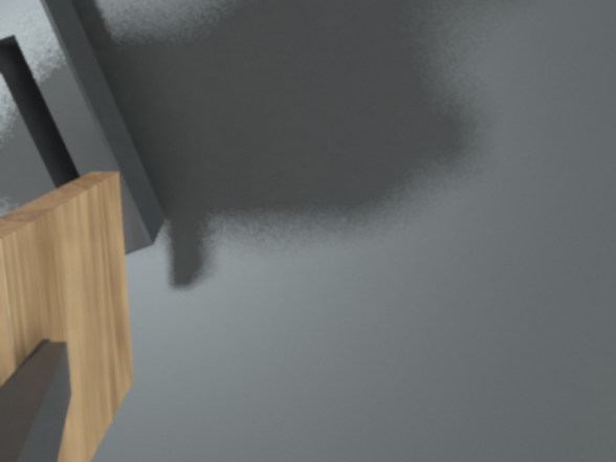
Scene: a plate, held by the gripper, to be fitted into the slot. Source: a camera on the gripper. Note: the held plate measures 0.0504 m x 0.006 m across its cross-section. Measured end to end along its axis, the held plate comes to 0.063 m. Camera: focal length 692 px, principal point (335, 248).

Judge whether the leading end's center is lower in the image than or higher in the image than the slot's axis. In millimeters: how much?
lower, 29.7 mm

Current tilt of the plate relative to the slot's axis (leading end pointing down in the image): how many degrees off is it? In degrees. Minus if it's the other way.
1

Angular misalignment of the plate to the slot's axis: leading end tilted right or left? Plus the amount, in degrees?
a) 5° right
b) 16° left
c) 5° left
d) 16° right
a

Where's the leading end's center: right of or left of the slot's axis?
right

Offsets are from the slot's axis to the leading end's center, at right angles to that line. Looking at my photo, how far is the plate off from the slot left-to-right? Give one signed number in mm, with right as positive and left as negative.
+16.7 mm

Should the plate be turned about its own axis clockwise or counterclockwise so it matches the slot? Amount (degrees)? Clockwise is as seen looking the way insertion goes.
counterclockwise, 20°
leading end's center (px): (113, 279)
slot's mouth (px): (48, 141)
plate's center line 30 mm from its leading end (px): (72, 326)
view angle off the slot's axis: 16°
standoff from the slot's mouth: 21.8 mm
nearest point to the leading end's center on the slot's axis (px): (22, 153)
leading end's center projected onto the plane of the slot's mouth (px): (127, 254)
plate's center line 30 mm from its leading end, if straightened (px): (86, 328)
